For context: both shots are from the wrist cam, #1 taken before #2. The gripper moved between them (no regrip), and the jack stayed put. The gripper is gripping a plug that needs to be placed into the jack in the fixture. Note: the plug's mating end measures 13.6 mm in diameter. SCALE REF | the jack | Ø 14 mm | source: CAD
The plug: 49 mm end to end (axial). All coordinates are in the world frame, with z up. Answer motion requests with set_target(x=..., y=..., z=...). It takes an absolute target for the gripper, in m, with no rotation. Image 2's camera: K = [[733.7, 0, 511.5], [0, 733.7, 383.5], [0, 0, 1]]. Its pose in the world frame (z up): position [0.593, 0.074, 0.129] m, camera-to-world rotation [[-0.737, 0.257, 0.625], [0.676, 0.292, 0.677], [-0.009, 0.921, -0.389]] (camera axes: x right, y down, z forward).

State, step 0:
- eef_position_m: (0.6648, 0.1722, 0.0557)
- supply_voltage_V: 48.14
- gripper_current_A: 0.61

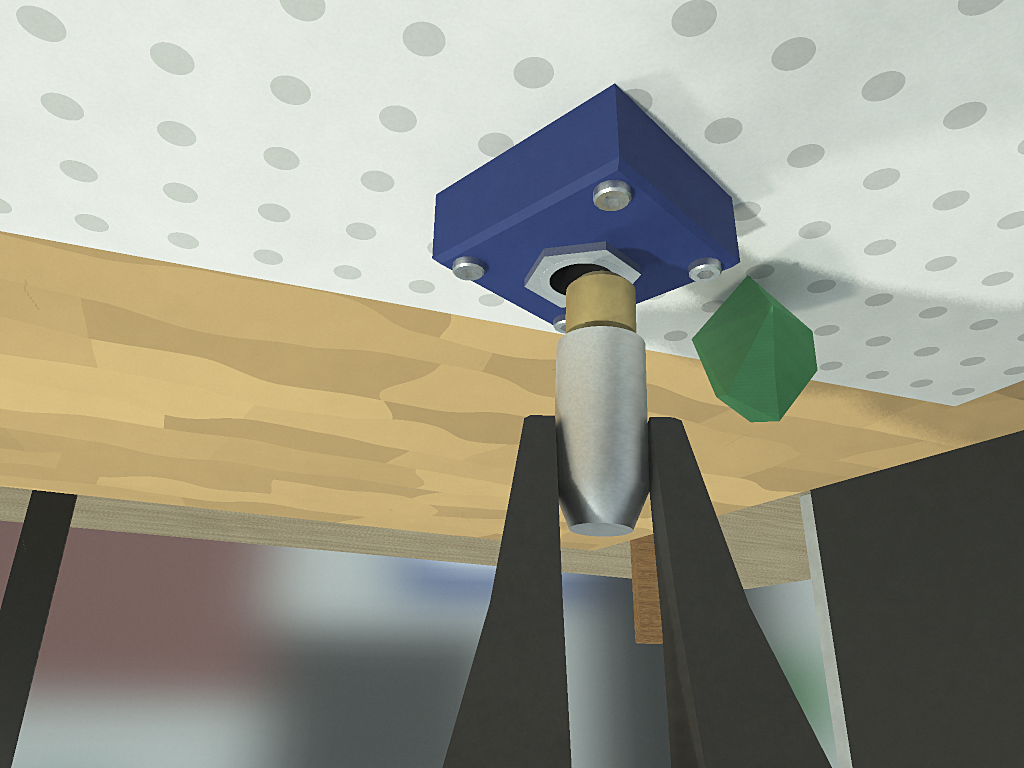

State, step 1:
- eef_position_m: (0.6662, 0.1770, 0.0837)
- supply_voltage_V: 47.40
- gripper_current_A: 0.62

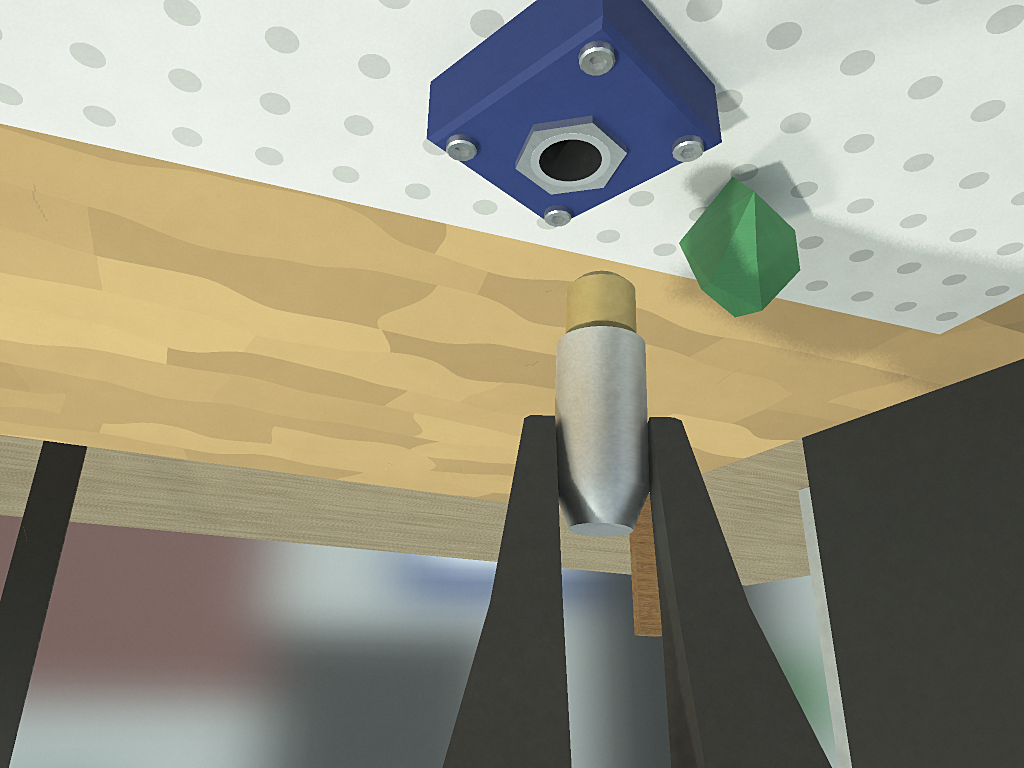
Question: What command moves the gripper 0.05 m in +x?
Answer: set_target(x=0.7162, y=0.1770, z=0.0837)
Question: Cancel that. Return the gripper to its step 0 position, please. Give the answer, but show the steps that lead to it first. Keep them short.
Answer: Now at (0.6662, 0.1770, 0.0837)
Move by (-0.0014, -0.0048, -0.0280)
x: 0.6662 - 0.0014 = 0.6648
y: 0.1770 - 0.0048 = 0.1722
z: 0.0837 - 0.0280 = 0.0557
Answer: set_target(x=0.6648, y=0.1722, z=0.0557)
